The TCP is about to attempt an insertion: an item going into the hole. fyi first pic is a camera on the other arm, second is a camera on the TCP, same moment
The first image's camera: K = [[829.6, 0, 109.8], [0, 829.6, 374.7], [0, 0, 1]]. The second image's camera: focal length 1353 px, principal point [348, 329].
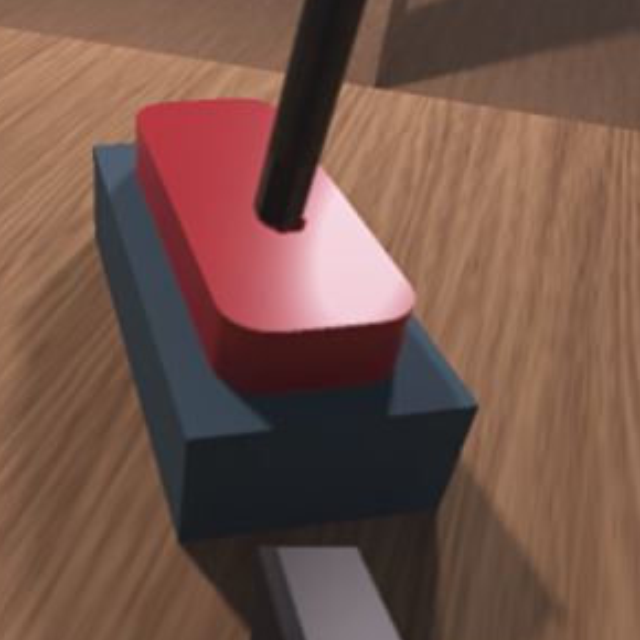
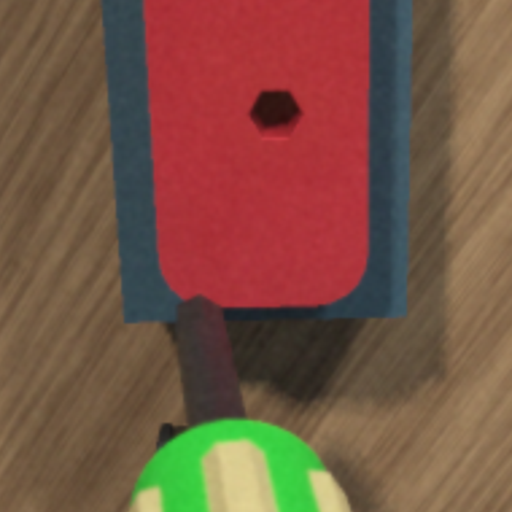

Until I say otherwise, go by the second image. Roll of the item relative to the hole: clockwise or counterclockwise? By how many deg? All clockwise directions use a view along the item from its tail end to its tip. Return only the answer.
counterclockwise, 24 degrees

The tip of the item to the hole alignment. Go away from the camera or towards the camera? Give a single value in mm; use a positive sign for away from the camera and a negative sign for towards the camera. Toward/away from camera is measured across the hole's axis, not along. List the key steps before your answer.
The second image: tip at [198, 316], hole at [275, 115]
The first image: tip at [276, 217], hole at [284, 222]
Let g be the gap along the axis, d the offset away from the second image's camera, and s the offset to the right in the second image
s ≈ -9.4 mm
In the second image it looks 28.8 mm out along the axis: 0.24 g + 0.97 d + 0.09 s = 28.8
In the first image it looks 0.5 mm out along the axis: 0.87 g - 0.48 d + 0.14 s = 0.5
Solving: g = 16.7 mm, d = 26.4 mm
=> -26.4

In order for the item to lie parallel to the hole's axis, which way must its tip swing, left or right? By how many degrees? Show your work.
Tip at [198, 316]
50 mm back along its center line: [228, 486]
If it were straight, that would be at [176, 486]
The difference has a component of 51.6 px right
At about 8.97 px/mm, that's 51.6 / 8.97 = 5.8 mm
Its tail end leans asin(5.8 / 50) = 7° that way, so its tip points left
=> right, 7 degrees

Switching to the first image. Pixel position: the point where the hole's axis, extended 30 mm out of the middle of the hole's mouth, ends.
[310, 55]

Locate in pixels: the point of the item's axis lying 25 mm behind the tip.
[324, 40]

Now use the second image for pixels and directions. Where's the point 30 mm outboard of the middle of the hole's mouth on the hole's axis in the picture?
[276, 171]

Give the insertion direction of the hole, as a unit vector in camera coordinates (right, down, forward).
[-0.05, -0.39, 0.92]

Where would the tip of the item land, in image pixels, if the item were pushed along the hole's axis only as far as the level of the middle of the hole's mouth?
[203, 275]

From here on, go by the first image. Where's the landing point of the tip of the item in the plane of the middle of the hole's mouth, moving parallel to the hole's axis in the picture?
[262, 311]
